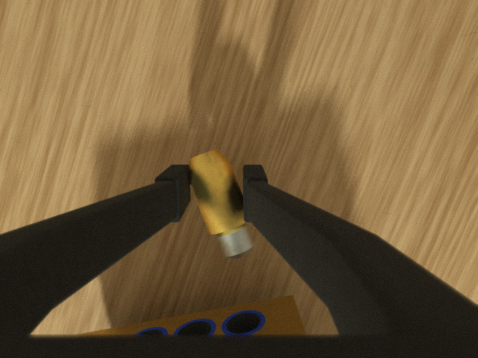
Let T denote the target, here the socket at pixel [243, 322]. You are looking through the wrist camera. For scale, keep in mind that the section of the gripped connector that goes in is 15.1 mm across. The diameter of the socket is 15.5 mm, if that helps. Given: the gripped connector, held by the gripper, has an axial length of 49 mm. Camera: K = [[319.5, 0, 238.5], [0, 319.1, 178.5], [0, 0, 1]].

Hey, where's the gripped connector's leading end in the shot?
(240, 254)
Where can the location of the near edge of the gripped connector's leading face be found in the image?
(241, 257)
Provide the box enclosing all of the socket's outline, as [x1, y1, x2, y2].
[226, 312, 260, 333]
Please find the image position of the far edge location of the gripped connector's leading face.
(240, 251)
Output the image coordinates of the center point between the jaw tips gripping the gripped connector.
(216, 183)
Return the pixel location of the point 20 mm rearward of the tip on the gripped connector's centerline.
(225, 213)
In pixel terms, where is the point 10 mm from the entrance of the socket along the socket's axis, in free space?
(239, 301)
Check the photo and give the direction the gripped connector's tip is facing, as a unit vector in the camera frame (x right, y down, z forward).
[0.35, 0.94, 0.03]
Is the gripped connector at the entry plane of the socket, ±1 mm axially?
No
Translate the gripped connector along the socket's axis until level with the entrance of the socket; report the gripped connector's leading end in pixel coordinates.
(252, 309)
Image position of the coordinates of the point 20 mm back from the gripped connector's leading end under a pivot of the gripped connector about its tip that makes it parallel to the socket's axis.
(232, 212)
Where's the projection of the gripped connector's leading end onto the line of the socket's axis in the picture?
(231, 263)
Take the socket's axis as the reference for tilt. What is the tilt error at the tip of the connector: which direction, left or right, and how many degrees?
Right, 9.0°
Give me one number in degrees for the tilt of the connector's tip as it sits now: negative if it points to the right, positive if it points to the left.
-9.0°
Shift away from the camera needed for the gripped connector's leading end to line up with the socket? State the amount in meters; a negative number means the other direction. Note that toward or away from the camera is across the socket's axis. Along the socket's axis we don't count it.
-0.0091
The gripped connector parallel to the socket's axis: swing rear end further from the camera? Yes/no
No
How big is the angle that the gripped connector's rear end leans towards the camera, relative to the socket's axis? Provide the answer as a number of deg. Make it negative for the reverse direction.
-5.5
